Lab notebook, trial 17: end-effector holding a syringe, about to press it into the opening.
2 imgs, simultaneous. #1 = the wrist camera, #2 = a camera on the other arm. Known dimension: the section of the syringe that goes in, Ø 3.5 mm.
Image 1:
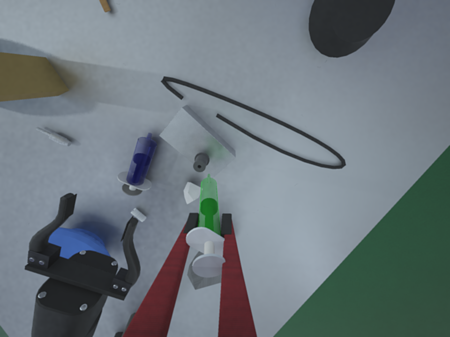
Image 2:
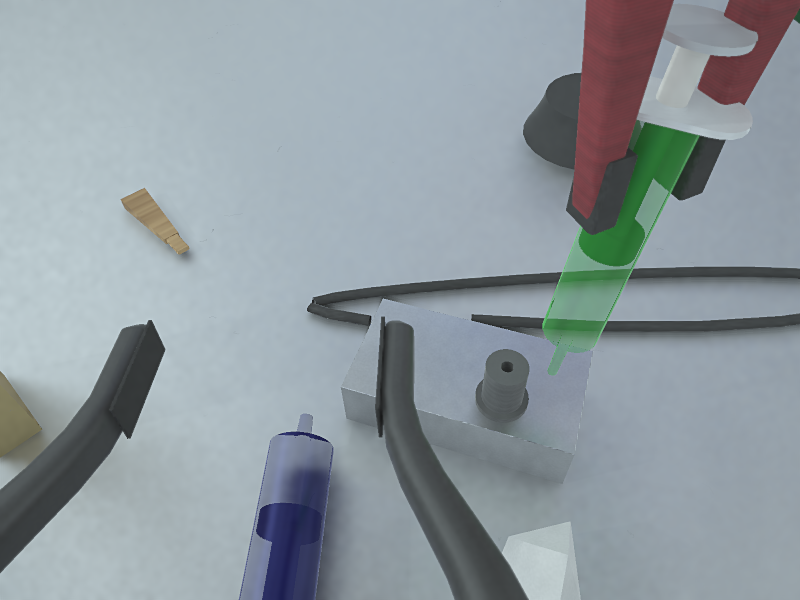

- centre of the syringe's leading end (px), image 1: (208, 174)
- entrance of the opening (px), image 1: (199, 166)
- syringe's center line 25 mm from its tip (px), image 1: (208, 187)
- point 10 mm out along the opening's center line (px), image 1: (197, 171)
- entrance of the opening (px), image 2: (507, 366)
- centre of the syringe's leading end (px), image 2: (552, 371)
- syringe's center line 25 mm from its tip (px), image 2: (576, 317)
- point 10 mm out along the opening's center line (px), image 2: (510, 348)
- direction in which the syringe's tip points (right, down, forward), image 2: [-0.09, 0.69, 0.72]
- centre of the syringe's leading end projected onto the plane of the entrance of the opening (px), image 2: (550, 375)
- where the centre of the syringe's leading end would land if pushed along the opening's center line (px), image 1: (209, 173)
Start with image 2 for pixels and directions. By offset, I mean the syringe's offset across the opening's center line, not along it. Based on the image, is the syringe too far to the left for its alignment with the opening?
No
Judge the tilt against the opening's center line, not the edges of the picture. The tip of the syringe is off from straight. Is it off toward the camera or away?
toward
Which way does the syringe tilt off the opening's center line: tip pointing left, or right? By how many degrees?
5° left
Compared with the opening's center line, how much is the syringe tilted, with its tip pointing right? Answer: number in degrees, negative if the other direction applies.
-5
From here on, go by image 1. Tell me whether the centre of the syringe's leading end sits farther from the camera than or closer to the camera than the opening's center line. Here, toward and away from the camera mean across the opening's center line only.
farther
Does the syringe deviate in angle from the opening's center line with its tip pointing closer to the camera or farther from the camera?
farther
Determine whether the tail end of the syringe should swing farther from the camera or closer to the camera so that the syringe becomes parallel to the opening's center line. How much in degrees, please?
3° farther
